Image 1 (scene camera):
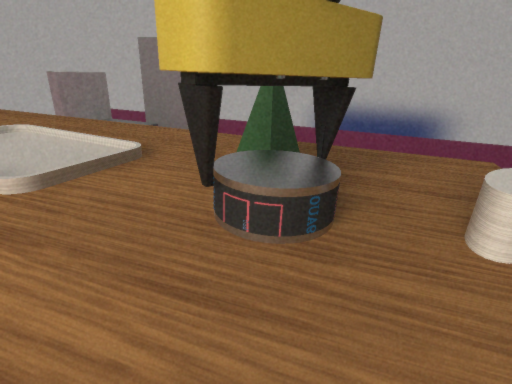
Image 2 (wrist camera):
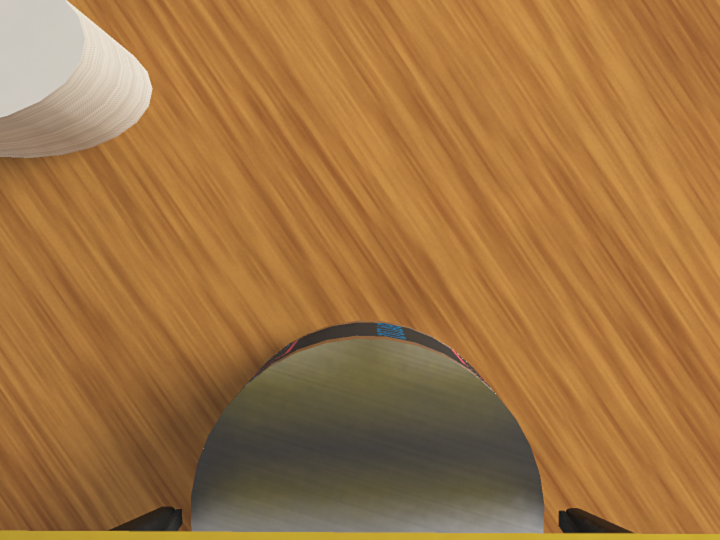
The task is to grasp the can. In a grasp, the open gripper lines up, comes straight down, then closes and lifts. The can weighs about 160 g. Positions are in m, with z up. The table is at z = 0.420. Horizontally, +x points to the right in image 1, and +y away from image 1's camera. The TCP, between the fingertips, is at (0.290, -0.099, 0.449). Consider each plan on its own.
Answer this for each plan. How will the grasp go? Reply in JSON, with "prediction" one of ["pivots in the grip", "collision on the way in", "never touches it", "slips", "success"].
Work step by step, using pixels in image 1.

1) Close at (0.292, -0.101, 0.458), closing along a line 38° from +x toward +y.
Open fingertips: (216, 173) and (323, 153)
Their height above the table: 0.038 m
Way in: clear.
Between the pads: nothing. They close 0.003 m short of it.
Answer: {"prediction": "never touches it"}

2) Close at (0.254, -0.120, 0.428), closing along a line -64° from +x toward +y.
Open fingertips: (196, 186) and (247, 248)
Their height above the table: 0.008 m
Way in: clear.
The fingers overlap it by 0.027 m from their tips.
They meet a corner or a slope.
That's too steep for friction to hold.
Answer: {"prediction": "slips"}

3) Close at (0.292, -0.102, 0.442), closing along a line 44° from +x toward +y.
Open fingertips: (220, 201) and (315, 171)
Their height above the table: 0.022 m
Way in: clear.
The fingers overlap it by 0.013 m from their tips.
Width at the pads: 0.084 m
Once gripped, the pads press on it head-on.
Weight: about 160 g
Center of mass: (274, 189), 0.001 m horizontally from the middle of where it's gripped
The pads can hold that.
Answer: {"prediction": "success"}

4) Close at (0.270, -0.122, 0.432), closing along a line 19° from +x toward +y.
Open fingertips: (164, 217) and (306, 201)
Their height above the table: 0.012 m
Way in: a finger hits the can at (309, 168).
Answer: {"prediction": "collision on the way in"}

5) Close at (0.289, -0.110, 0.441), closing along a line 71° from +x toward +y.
Open fingertips: (245, 219) and (288, 170)
Their height above the table: 0.021 m
Way in: a finger hits the can at (287, 153).
Answer: {"prediction": "collision on the way in"}
